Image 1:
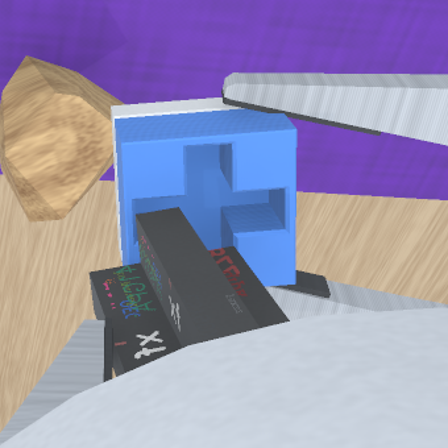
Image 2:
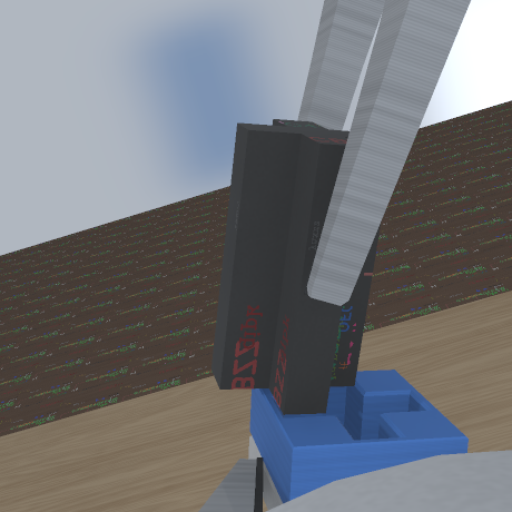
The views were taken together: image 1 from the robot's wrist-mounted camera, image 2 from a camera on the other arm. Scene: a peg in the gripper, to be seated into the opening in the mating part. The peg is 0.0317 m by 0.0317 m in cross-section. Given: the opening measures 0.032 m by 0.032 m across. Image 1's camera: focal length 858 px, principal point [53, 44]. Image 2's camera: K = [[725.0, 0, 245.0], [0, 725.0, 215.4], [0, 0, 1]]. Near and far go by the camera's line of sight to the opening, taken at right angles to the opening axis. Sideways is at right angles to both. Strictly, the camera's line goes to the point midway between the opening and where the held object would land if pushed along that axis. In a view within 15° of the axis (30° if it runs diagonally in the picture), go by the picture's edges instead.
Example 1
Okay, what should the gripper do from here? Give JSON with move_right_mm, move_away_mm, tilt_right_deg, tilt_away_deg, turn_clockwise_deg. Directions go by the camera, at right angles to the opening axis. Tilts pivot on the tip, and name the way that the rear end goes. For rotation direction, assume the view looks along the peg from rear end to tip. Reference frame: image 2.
{"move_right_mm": 15.5, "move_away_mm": -6.2, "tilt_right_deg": -4, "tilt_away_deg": 5, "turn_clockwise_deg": 3}
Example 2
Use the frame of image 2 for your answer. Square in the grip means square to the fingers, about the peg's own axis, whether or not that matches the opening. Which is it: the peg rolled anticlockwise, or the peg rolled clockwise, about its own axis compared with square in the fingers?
Anticlockwise
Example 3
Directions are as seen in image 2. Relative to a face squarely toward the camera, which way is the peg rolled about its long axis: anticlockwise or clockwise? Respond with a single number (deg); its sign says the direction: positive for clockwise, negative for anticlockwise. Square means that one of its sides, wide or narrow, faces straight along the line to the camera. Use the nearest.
-21
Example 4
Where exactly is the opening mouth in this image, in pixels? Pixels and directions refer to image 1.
[211, 216]
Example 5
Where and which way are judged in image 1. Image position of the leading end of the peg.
[164, 278]
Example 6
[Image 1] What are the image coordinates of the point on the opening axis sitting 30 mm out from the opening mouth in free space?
[246, 295]
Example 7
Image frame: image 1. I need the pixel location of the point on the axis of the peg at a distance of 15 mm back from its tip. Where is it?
[183, 315]
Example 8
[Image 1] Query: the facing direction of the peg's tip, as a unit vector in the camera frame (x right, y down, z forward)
[-0.13, -0.22, 0.97]
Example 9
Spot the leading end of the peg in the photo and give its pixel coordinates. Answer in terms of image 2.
[282, 377]
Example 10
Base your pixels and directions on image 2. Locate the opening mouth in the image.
[351, 403]
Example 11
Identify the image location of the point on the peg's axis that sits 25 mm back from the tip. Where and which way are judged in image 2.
[296, 275]
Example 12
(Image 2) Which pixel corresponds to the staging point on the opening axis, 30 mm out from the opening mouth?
[360, 270]
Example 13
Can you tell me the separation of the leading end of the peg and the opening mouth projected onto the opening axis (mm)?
2.0
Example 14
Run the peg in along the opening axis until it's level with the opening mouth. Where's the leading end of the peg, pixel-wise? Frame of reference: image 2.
[282, 386]
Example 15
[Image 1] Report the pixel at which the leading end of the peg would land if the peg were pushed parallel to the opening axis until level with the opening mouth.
[162, 273]
